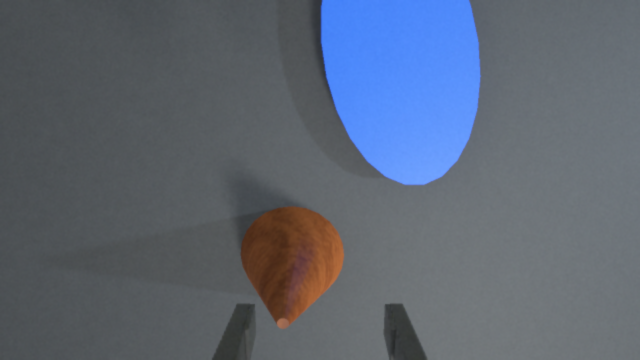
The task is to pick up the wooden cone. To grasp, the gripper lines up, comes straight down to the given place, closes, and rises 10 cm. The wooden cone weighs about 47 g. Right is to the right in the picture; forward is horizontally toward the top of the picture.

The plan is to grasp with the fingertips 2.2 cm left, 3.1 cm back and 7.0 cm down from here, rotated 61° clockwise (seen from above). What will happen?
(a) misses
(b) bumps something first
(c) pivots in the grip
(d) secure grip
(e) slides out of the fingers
d
